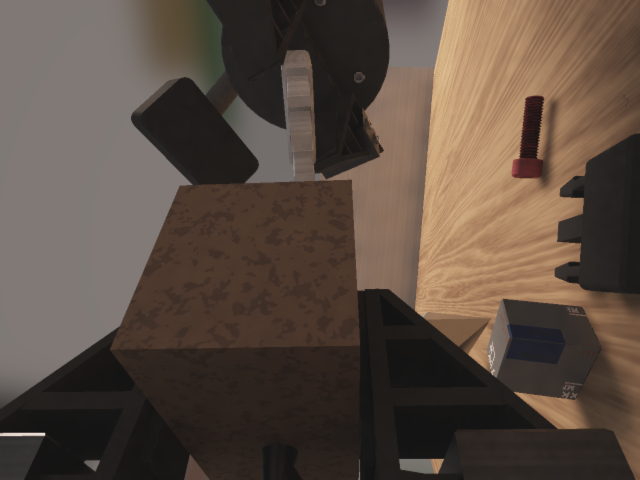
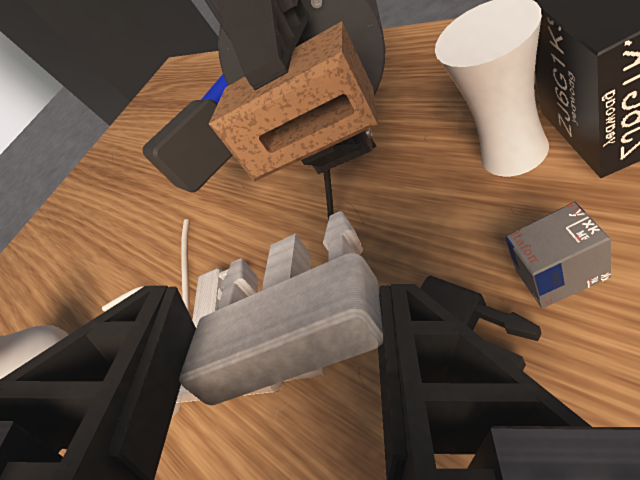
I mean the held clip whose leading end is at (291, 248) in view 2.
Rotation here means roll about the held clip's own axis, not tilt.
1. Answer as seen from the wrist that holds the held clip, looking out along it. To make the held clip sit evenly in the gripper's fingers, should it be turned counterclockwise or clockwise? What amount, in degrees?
28° clockwise

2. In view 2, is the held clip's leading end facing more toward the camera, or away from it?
Away
